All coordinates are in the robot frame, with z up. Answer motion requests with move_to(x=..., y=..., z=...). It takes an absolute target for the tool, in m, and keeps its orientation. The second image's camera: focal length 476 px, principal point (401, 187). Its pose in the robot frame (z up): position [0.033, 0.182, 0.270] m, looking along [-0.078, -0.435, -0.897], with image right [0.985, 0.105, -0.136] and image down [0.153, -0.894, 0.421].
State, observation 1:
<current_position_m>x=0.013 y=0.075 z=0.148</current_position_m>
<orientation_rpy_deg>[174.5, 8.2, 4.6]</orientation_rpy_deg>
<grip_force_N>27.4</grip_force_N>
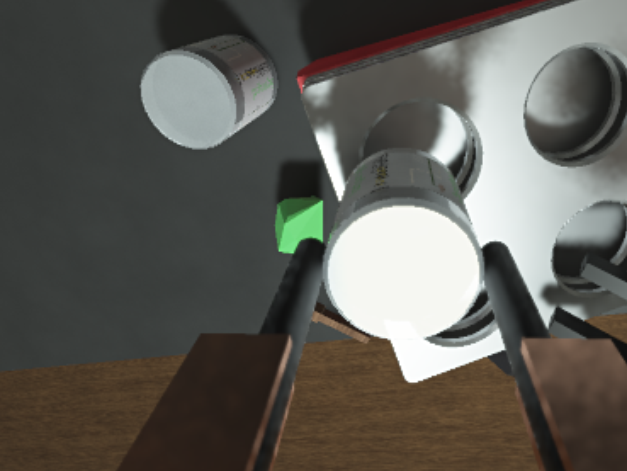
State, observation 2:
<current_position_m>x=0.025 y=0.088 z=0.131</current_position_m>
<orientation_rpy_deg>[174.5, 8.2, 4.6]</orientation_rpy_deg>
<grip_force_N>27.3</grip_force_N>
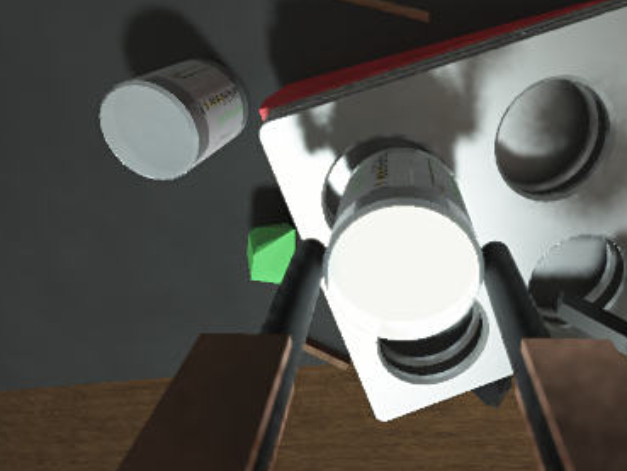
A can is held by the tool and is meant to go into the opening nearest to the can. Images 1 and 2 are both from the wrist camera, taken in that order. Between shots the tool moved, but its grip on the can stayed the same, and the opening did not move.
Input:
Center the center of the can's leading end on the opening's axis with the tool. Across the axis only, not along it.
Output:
move_to(x=0.020, y=0.088, z=0.133)

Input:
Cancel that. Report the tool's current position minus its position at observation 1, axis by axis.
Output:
x=0.012 y=0.013 z=-0.017
